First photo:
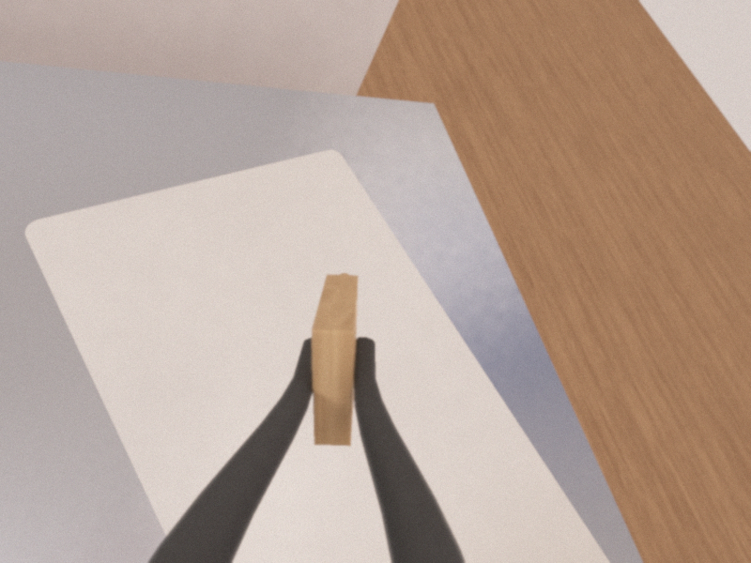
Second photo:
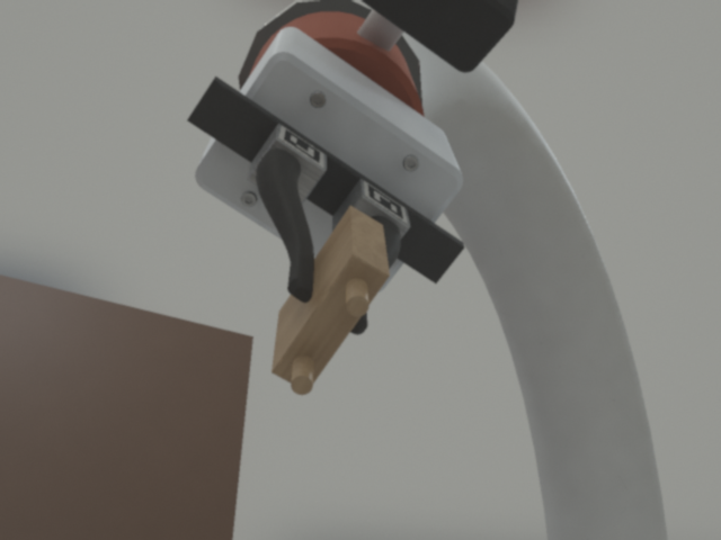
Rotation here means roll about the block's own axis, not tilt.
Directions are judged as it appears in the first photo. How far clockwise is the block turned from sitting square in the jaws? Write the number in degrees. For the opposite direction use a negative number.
2

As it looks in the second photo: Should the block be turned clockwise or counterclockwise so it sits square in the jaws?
clockwise
